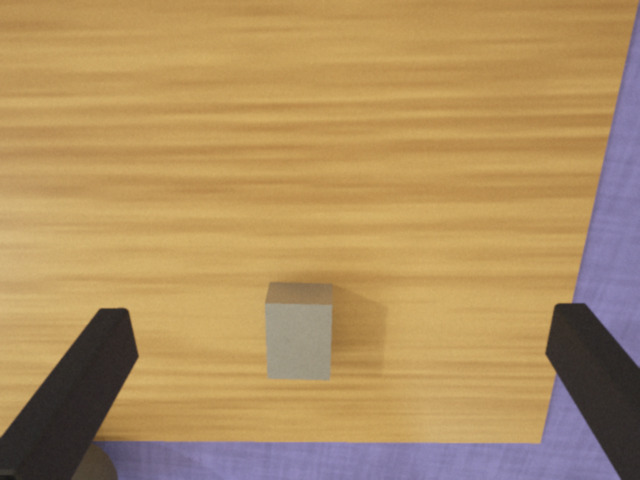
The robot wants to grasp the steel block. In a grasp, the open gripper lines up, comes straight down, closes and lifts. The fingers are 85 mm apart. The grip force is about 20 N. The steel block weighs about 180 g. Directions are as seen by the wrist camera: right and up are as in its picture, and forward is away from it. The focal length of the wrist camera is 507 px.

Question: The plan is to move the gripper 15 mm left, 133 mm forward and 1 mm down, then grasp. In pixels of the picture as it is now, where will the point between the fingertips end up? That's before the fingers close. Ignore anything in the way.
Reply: (296, 281)

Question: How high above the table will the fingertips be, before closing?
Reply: 3 mm

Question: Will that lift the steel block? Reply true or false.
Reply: true
